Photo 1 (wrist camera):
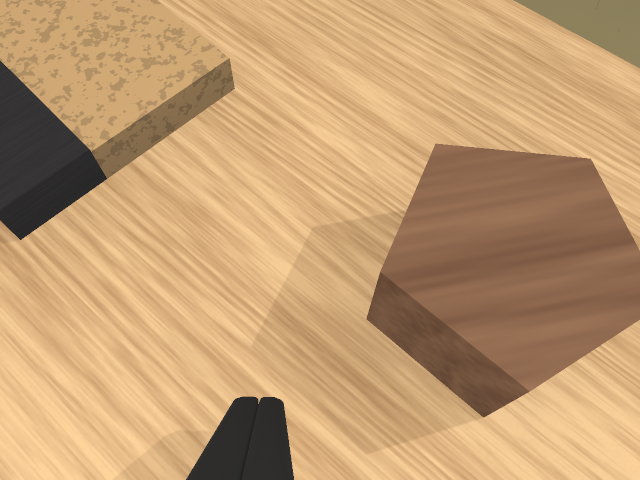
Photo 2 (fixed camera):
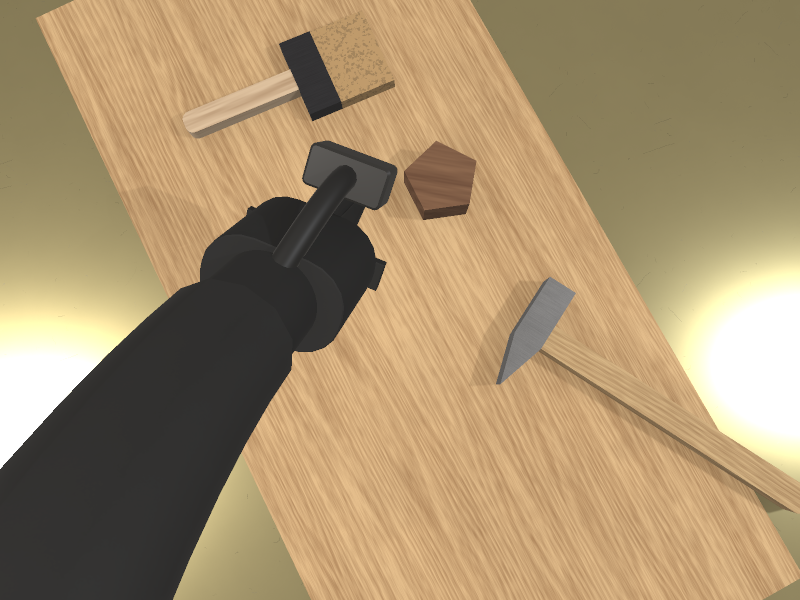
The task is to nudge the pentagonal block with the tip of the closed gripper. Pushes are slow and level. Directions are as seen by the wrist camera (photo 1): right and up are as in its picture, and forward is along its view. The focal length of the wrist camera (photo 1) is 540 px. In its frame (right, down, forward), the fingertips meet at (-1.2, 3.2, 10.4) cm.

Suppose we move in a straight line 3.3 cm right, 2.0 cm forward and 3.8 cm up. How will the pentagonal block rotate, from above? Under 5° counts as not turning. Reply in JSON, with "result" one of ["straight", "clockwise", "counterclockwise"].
{"result": "clockwise"}
